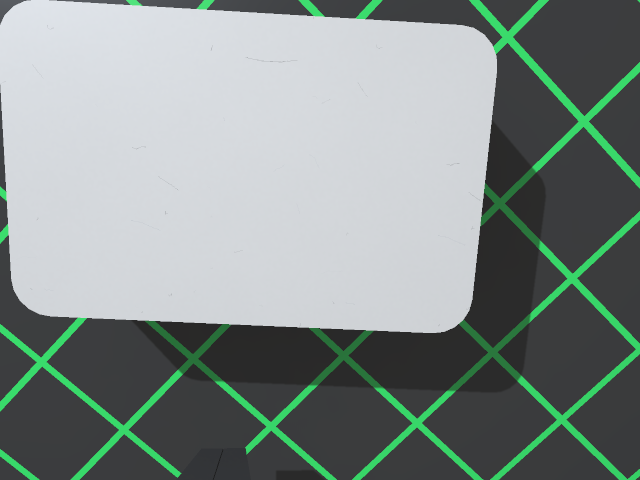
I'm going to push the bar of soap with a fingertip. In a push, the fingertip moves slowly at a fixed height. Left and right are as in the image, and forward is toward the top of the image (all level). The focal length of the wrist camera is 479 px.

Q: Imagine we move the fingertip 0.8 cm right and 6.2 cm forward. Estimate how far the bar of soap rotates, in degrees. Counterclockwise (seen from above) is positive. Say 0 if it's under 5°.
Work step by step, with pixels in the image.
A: The push goes from (225, 475) to (255, 175).
In the image, it goes mostly up.
The center of mass is at (255, 174).
The push's line passes through the center of mass.
Pushing up, through the center of mass, slides it with almost no turn.
Answer: 0
